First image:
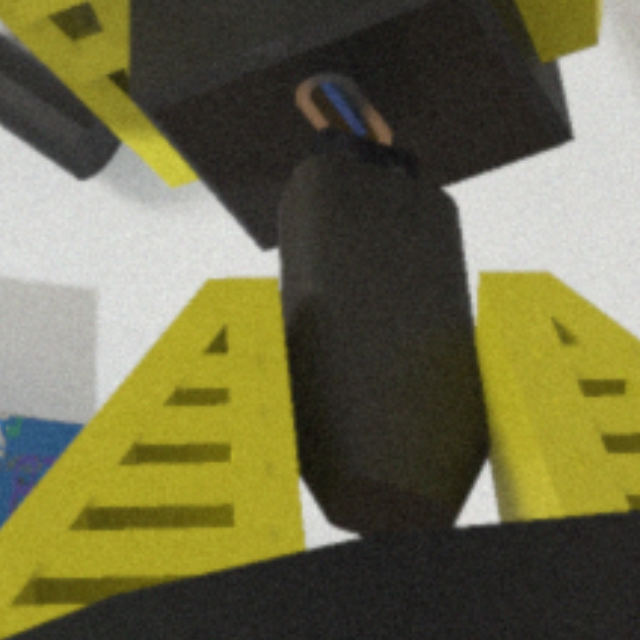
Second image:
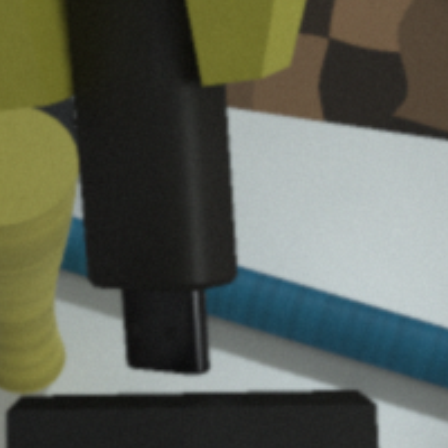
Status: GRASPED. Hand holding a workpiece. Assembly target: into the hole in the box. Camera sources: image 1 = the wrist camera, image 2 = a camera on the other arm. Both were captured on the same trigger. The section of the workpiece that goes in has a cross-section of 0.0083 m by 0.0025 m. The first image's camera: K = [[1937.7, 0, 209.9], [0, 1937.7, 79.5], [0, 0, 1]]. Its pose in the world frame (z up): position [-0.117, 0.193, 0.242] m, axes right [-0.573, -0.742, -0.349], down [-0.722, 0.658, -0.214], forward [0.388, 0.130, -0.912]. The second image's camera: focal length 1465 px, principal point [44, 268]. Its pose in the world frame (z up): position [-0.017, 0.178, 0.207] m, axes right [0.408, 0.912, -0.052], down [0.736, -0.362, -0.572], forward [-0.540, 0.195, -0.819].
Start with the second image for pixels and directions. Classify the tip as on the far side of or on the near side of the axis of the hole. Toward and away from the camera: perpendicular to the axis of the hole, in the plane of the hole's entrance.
far side

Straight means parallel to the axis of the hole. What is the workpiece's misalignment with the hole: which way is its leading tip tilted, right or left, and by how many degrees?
Right, 2 degrees

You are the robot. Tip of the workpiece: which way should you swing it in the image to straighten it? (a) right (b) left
b

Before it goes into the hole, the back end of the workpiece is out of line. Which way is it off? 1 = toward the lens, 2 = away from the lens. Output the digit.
1

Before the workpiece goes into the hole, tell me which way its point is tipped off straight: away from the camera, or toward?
Away

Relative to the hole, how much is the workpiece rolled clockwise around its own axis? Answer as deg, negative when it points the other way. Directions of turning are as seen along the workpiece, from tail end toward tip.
-41

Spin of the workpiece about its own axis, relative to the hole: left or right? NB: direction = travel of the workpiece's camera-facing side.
right

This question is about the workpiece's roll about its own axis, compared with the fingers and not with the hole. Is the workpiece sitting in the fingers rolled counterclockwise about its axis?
no

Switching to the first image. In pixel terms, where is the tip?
[364, 150]

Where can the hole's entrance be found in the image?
[344, 117]

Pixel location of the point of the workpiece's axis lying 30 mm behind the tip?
[384, 425]

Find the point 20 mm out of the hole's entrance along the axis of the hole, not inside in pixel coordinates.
[367, 335]

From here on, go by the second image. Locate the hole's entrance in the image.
[179, 397]

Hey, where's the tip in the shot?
[167, 369]

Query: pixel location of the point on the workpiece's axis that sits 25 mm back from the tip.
[145, 58]

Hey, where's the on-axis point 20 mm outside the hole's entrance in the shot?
[172, 150]

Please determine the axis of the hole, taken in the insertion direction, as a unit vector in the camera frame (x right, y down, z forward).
[0.02, 0.99, -0.13]

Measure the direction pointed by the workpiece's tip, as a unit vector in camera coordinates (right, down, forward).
[0.08, 0.99, 0.12]

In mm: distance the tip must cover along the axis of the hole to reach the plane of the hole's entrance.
2.3 mm

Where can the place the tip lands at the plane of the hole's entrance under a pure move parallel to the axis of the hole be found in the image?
[168, 398]

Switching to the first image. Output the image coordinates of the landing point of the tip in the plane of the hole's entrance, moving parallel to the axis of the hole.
[362, 127]

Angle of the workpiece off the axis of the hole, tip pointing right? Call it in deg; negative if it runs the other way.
+1
